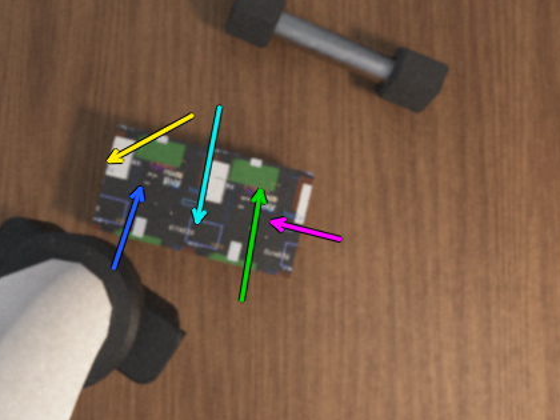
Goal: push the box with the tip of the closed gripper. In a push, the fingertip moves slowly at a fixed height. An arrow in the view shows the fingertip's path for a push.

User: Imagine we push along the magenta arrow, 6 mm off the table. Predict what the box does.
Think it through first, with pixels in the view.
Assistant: The push goes from (339, 239) to (272, 222).
In the view, it goes mostly left.
The center of mass is at (201, 202).
The push's line passes through the center of mass.
Pushing left, through the center of mass, slides it with almost no turn.
Answer: It slides along with almost no turn.
